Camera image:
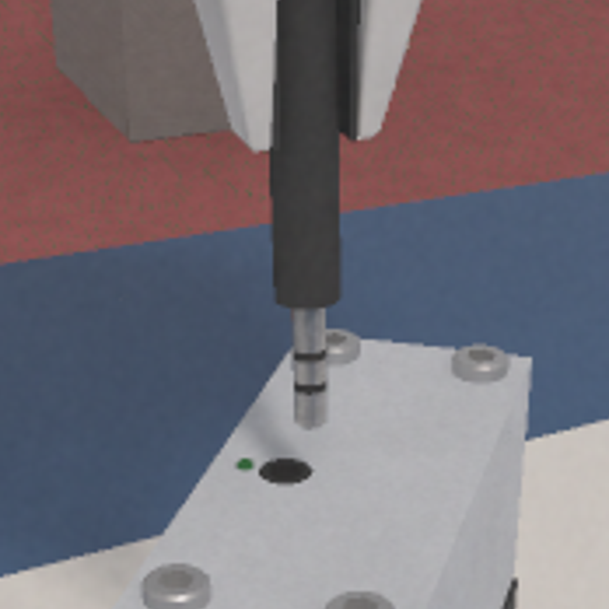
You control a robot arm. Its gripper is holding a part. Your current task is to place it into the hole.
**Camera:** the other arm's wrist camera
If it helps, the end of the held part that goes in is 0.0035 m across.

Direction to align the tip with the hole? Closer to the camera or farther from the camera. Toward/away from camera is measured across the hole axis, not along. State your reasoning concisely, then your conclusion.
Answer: Tip at [311, 424], hole at [285, 471]
Gap along the axis ≈ 8.3 mm
Pushed straight in, it lands at [311, 493]
Its miss has a component of 22.3 px closer to the camera
Scale that way ≈ 4.41 px/mm
Offset = 22.3 / 4.41 = 5.1 mm
So: Farther
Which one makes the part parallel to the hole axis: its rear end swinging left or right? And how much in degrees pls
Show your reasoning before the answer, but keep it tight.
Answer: Tip at [311, 424]
30 mm back along its center line: [303, 136]
If it were straight, that would be at [311, 139]
The difference has a component of 7.8 px left
At about 10.46 px/mm, that's 7.8 / 10.46 = 0.7 mm
Its rear end leans asin(0.7 / 30) = 1° that way, so its tip points right
So: 1° right
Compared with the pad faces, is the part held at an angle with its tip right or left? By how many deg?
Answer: 1° right
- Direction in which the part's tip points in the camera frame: [0.04, 0.82, 0.57]
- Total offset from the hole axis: 5.8 mm
